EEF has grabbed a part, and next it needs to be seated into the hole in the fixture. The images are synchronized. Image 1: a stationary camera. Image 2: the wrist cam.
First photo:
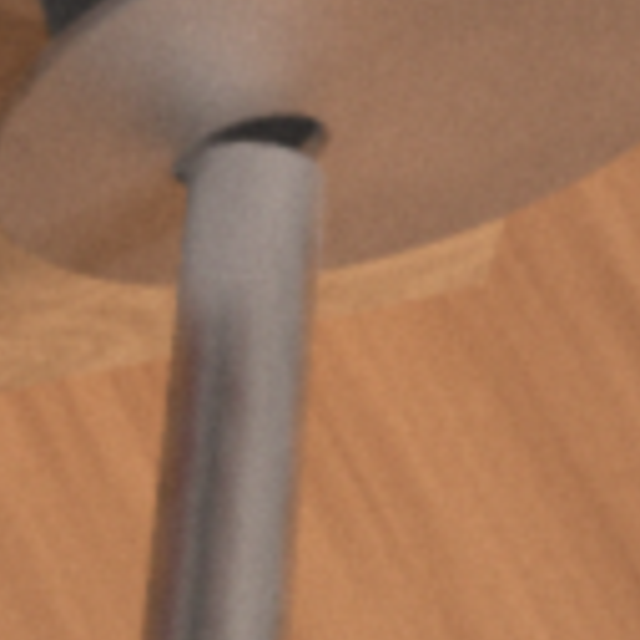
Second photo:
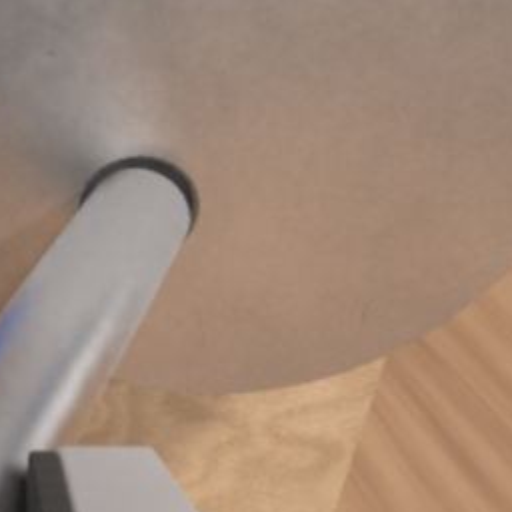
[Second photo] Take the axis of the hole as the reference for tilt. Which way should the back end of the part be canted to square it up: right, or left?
It should be canted right.

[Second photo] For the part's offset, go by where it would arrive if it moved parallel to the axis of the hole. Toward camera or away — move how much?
0.9 mm away from the camera.

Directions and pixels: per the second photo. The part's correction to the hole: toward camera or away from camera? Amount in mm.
Away from camera, 0.9 mm.

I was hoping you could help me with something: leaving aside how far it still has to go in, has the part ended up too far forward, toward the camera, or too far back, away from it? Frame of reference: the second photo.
forward
